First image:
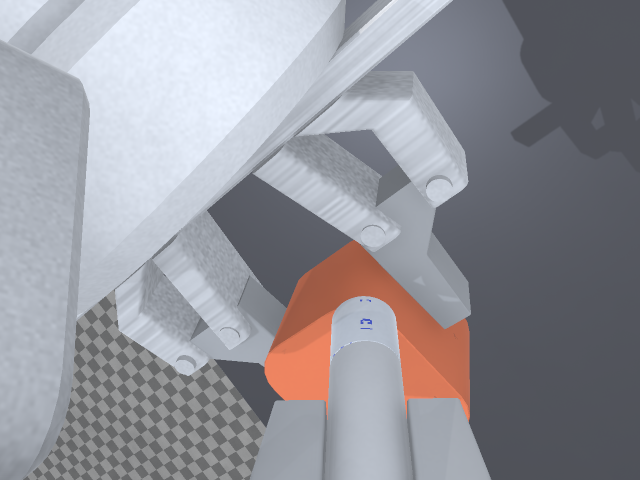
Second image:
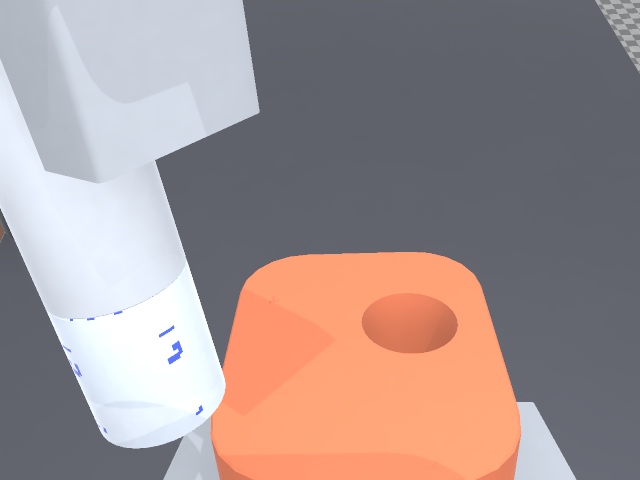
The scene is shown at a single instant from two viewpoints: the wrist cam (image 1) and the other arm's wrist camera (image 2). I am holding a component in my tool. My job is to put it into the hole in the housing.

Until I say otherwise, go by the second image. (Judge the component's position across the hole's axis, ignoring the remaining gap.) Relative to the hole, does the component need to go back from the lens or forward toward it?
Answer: Back from the lens, 18.2 mm.
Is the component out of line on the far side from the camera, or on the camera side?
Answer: On the camera side, 18.2 mm.
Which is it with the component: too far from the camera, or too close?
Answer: Too close to the camera, 18.2 mm.
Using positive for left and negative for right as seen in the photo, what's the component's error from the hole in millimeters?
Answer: +24.1 mm
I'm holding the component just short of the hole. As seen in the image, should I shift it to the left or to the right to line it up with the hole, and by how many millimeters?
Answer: To the right, 24.1 mm
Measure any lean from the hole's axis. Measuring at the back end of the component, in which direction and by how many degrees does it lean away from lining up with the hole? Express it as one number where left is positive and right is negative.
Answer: +7°
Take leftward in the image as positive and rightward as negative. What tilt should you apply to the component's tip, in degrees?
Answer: 7°
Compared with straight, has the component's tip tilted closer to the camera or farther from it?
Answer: Closer to the camera.
